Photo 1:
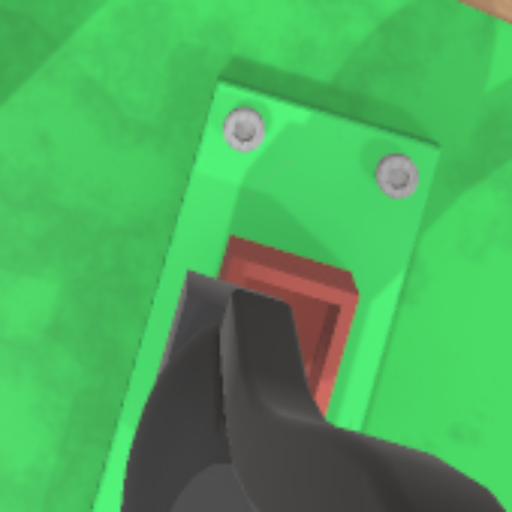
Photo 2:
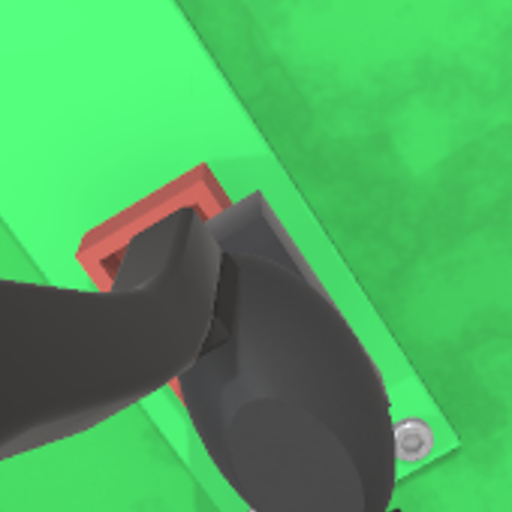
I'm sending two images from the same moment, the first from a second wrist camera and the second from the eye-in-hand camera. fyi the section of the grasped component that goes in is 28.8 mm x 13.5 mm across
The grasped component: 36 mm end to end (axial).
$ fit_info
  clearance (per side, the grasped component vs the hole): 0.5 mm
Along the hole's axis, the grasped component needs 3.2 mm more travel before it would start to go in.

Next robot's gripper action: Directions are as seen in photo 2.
Tilt the grasped component's tail end 2° to the left, pivoting on its leading end. Move the grasped component 7.5 mm to the left and 4.1 mm away from the viewer. Then push it straight in.
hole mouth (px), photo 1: (261, 395)
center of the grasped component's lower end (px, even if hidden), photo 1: (204, 384)
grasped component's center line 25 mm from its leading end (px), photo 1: (206, 490)
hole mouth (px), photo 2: (213, 325)
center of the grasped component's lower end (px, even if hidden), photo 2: (273, 305)
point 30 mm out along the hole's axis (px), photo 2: (204, 454)
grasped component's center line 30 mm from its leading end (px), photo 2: (292, 439)
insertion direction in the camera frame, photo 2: [-0.07, -0.29, 0.96]
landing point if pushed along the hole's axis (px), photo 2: (273, 295)
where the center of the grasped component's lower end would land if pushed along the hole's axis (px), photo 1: (204, 372)
